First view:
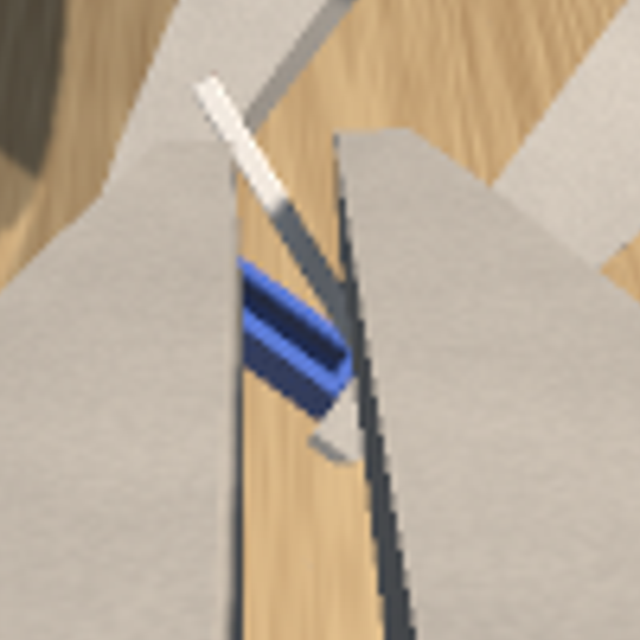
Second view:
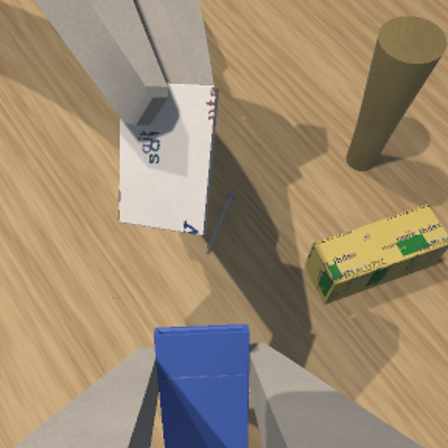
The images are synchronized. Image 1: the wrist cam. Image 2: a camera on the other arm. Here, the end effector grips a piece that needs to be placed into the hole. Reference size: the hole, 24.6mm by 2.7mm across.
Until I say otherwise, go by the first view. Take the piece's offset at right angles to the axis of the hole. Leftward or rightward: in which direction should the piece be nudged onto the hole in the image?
Leftward
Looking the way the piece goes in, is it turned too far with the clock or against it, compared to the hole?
With it
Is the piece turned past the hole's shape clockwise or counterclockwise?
clockwise
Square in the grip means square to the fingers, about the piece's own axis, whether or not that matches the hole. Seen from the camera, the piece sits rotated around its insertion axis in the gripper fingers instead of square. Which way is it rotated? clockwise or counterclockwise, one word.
counterclockwise
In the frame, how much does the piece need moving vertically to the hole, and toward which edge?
4 mm, toward the top edge
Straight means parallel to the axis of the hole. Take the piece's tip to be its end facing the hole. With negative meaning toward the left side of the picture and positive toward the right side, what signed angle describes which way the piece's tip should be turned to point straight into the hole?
-7.9°
